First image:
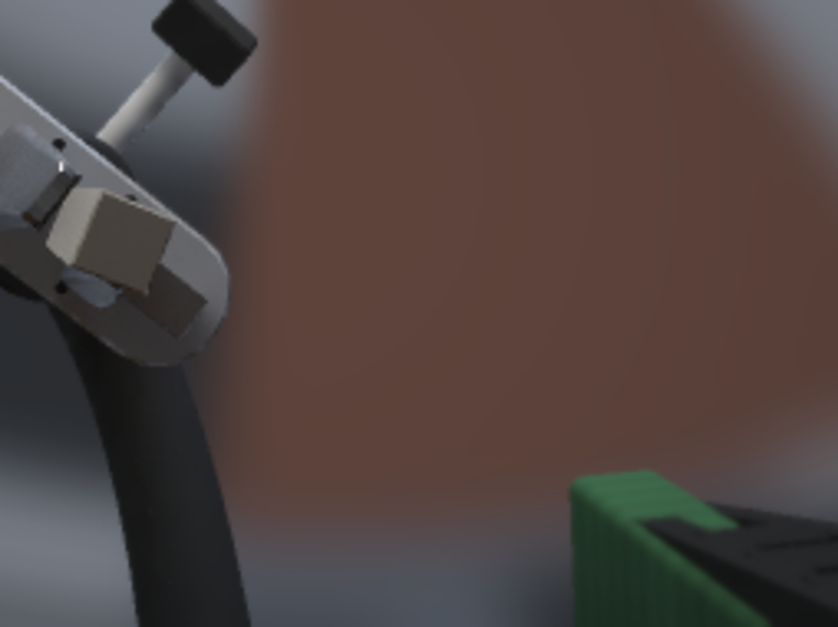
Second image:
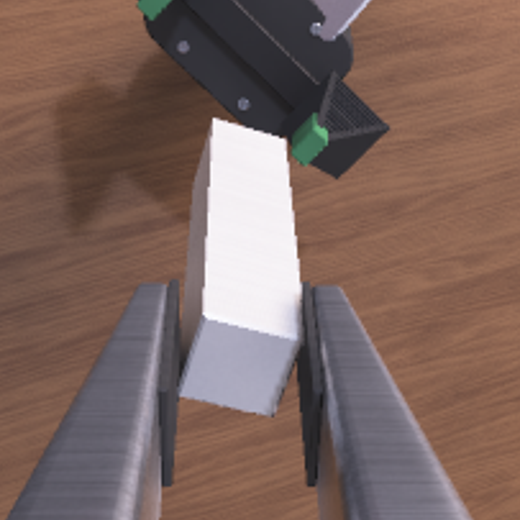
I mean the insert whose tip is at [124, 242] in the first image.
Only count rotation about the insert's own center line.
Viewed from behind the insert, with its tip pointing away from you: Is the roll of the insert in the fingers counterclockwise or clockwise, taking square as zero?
Clockwise

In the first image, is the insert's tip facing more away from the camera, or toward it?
Toward

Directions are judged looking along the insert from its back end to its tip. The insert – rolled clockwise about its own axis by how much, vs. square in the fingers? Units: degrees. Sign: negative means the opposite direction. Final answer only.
16
